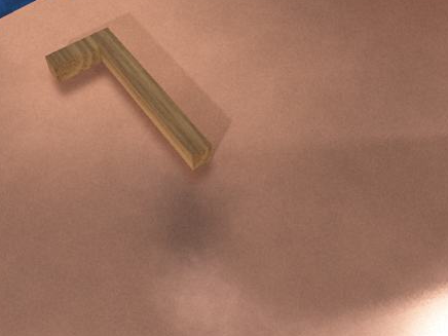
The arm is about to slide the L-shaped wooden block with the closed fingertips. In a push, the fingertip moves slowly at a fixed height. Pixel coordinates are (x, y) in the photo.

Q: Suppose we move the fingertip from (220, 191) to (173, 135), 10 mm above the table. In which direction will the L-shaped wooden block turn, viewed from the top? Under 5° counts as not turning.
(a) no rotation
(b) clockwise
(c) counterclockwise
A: a
